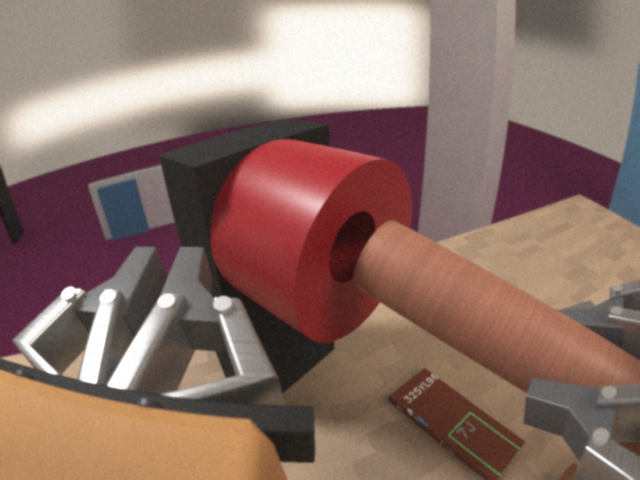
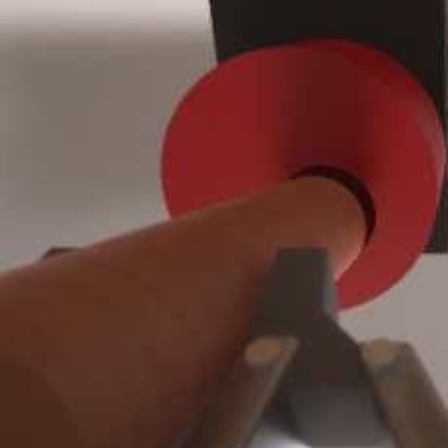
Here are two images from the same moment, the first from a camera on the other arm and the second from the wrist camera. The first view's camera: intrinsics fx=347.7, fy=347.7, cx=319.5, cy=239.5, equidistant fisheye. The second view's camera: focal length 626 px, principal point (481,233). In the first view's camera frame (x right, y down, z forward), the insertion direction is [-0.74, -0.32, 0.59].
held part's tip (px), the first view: (377,254)
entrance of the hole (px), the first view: (354,247)
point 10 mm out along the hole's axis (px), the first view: (375,256)
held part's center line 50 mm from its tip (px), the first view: (493,322)
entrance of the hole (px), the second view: (325,214)
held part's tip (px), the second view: (314,226)
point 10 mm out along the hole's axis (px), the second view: (318,224)
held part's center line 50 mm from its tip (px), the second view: (251,267)
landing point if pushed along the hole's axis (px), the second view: (323,215)
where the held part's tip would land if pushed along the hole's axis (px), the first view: (355,245)
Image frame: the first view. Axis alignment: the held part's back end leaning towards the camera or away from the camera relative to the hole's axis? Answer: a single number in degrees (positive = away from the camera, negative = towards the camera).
6.0
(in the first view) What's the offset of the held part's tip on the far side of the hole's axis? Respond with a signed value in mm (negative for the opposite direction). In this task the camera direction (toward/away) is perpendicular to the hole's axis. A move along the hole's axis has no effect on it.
0.4
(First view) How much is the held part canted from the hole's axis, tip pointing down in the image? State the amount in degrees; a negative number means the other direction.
-6.7
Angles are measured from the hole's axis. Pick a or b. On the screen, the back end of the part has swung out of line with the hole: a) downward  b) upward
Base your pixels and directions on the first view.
a
